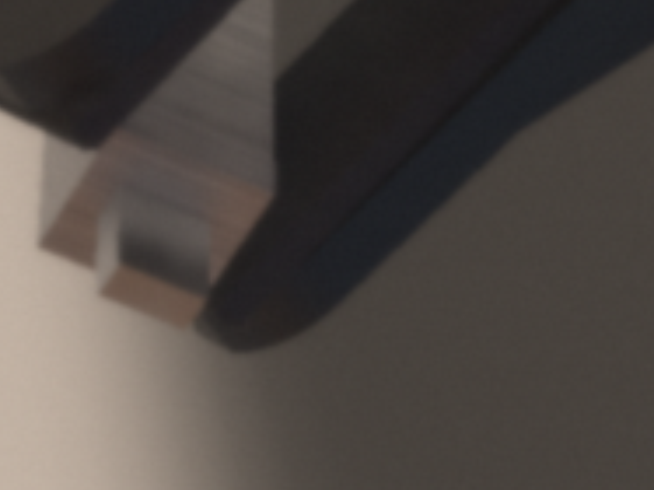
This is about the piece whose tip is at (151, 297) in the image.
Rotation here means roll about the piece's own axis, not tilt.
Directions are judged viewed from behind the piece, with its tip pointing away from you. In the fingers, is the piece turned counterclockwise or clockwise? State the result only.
Clockwise
